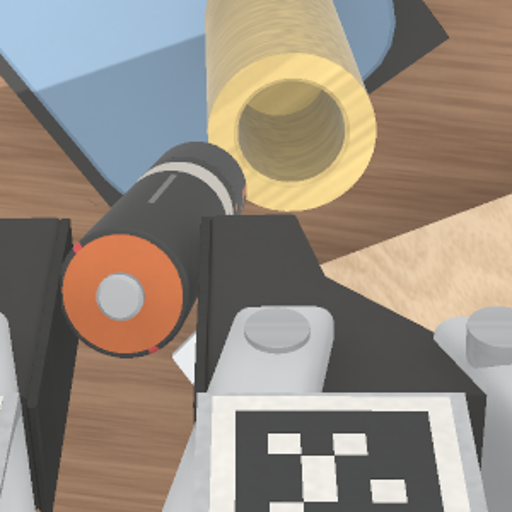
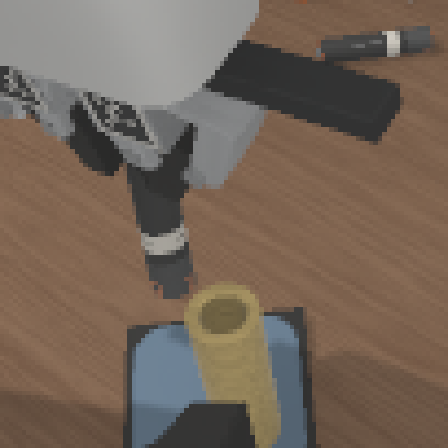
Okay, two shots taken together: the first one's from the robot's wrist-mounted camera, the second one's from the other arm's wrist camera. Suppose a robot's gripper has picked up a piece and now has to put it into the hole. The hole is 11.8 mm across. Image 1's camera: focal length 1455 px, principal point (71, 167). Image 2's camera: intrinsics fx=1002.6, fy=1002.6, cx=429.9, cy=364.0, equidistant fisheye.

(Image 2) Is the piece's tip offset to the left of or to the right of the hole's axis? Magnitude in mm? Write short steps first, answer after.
Tip at (174, 286), hole at (222, 313)
Gap along the axis ≈ 7.9 mm
Pushed straight in, it lands at (180, 307)
Its miss has a component of 39.5 px to the left
Scale that way ≈ 4.15 px/mm
Offset = 39.5 / 4.15 = 9.5 mm
Answer: Left, 9.5 mm

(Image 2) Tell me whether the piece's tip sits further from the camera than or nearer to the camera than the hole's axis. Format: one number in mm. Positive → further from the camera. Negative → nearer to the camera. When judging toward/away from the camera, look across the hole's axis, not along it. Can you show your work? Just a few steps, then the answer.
Image 2: tip at (174, 286), hole at (222, 313)
Image 1: tip at (197, 189), hole at (291, 133)
Let g be the gap along the axis, d the offset away from image 2's camera, and s the offset to the right in image 2
s ≈ -9.5 mm
In image 2 it looks 8.8 mm out along the axis: 0.62 g + 0.78 d + 0.02 s = 8.8
In image 1 it looks 3.9 mm out along the axis: 0.33 g - 0.76 d - 0.56 s = 3.9
Solving: g = 7.9 mm, d = 5.3 mm
Answer: 5.3

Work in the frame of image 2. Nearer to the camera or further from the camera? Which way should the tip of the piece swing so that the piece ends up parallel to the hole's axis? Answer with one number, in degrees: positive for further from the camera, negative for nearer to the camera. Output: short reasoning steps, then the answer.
Tip at (174, 286)
20 mm back along its center line: (159, 216)
If it were straight, that would be at (158, 229)
The difference has a component of 13.9 px further from the camera
At about 3.21 px/mm, that's 13.9 / 3.21 = 4.3 mm
Its rear end leans asin(4.3 / 20) = 12° that way, so its tip points nearer to the camera
Answer: 12
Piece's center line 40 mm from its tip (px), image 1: (131, 281)
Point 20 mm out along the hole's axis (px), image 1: (304, 199)
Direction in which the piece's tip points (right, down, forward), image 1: [0.22, -0.17, 0.96]
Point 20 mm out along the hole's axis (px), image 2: (210, 258)
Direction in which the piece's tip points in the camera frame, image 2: [0.01, 0.73, 0.68]
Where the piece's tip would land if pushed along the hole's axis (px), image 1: (197, 164)

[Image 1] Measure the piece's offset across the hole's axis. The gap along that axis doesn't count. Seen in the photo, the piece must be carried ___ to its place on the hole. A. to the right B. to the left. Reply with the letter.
A
